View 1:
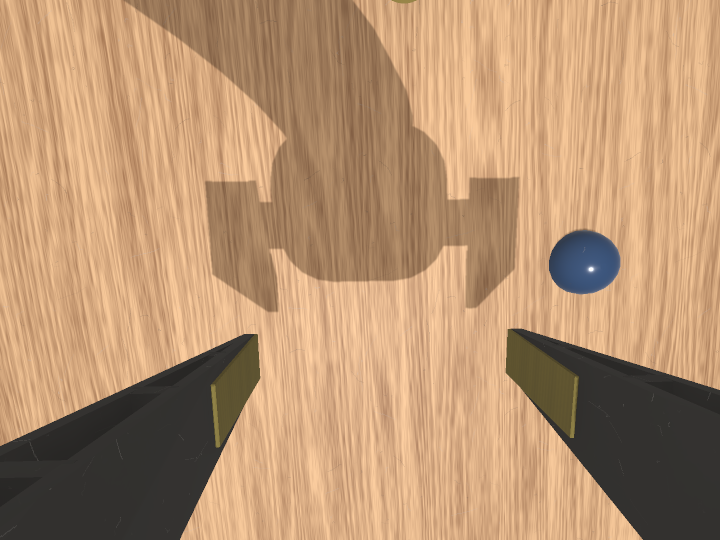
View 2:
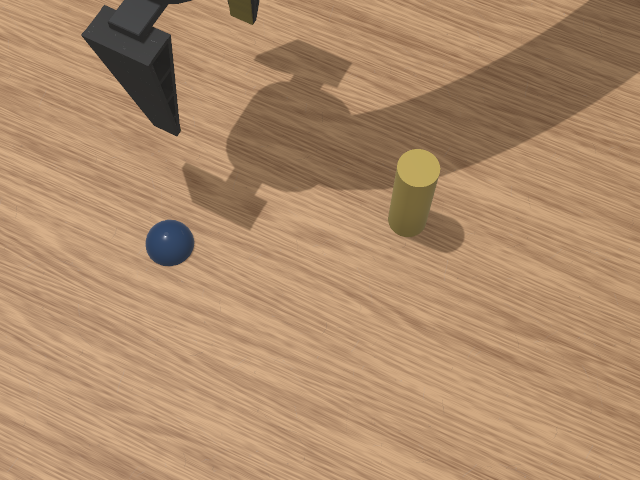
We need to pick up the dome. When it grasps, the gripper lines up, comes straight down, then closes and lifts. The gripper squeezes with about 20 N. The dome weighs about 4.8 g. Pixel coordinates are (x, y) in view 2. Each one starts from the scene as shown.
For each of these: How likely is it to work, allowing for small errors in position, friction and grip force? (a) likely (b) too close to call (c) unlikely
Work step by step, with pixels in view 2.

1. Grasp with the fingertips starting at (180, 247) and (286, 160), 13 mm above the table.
Way in: a finger hits the dome at (170, 238).
Answer: c

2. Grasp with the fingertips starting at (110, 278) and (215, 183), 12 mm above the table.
Way in: clear.
The fingers overlap it by 4 mm from their tips.
They meet a corner or a slope.
That's too steep for friction to hold.
Answer: c
